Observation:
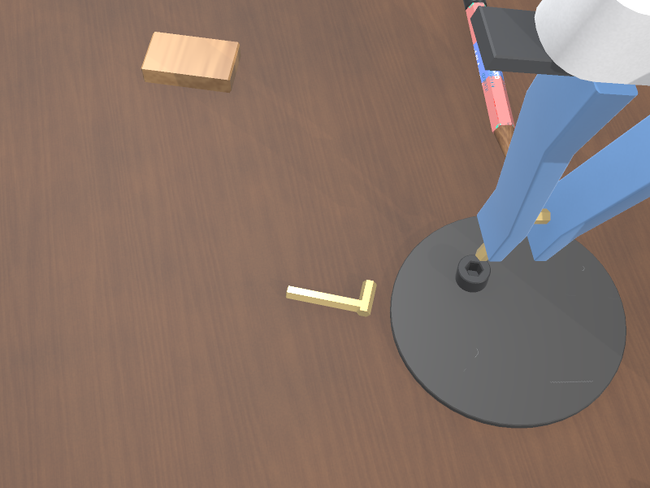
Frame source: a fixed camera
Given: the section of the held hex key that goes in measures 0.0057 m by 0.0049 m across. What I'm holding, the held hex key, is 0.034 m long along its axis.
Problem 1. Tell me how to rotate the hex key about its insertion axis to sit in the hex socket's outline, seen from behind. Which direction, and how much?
Clockwise, 19 degrees

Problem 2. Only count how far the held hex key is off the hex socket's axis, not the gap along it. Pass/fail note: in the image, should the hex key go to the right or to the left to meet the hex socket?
To the left

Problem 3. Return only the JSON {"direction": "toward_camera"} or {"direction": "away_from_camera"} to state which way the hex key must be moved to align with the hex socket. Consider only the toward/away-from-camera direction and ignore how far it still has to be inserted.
{"direction": "toward_camera"}

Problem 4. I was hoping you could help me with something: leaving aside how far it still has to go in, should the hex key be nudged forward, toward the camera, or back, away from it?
forward
